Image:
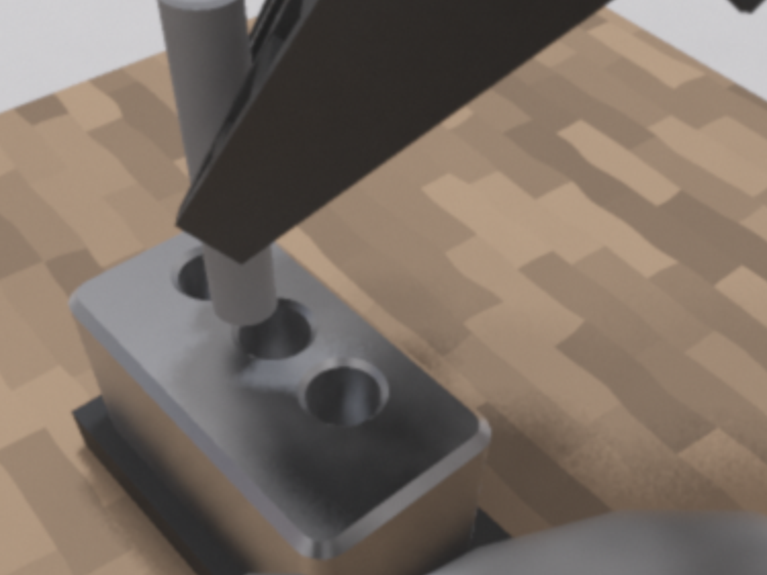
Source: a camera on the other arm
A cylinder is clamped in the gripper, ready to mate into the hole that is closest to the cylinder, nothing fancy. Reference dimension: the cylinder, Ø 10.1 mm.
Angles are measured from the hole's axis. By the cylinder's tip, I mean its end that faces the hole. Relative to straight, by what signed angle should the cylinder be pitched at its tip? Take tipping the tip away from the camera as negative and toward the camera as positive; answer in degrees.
-1.6°

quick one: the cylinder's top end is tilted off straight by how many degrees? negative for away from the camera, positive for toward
-1.6°

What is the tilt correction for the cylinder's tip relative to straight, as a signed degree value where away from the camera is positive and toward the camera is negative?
+1.6°

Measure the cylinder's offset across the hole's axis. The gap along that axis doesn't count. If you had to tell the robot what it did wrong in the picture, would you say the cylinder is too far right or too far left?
I'd say it's too far left.

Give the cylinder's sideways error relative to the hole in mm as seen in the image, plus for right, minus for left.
-4 mm

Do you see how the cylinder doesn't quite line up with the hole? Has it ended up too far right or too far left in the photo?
It's ended up too far left.
